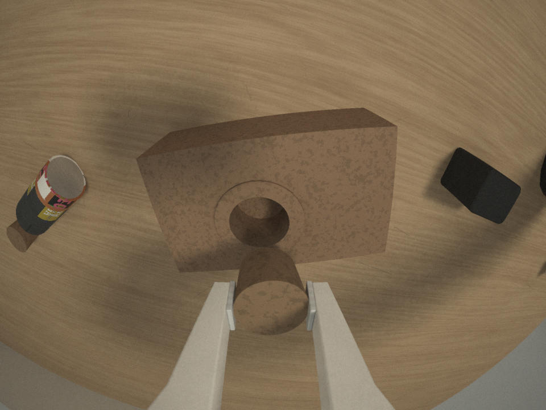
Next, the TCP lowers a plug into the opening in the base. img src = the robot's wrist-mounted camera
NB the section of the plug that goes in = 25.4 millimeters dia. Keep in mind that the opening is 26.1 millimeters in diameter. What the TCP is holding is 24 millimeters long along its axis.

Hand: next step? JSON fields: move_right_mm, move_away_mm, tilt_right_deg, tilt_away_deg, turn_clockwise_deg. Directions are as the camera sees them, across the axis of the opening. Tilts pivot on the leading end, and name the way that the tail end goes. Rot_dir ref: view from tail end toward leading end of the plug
{"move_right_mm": -4.4, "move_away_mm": -15.5, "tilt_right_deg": -4, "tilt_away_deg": 9, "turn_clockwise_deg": 0}
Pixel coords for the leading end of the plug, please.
(267, 271)
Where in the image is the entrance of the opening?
(259, 223)
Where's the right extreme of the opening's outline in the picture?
(289, 224)
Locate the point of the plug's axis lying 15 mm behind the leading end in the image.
(269, 294)
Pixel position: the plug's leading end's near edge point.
(268, 247)
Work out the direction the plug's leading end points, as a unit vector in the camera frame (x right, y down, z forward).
[-0.07, -0.36, 0.93]
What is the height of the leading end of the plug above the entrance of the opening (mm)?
13.2
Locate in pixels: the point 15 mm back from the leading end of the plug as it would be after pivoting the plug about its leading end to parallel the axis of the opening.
(267, 298)
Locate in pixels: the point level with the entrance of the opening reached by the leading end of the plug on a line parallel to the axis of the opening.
(267, 251)
